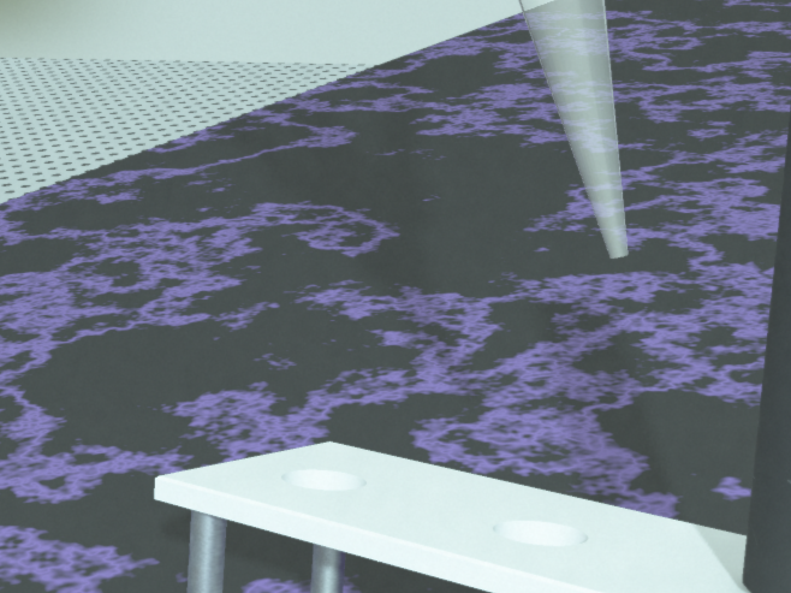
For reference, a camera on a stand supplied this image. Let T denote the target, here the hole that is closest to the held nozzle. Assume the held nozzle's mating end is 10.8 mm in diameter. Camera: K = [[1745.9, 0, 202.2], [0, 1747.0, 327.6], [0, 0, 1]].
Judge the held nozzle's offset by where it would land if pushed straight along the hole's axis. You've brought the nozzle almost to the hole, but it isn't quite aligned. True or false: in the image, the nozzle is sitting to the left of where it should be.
False
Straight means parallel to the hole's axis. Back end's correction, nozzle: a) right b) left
a
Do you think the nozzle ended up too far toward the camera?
Yes
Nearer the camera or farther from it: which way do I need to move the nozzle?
Farther from it.
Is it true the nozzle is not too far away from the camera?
Yes
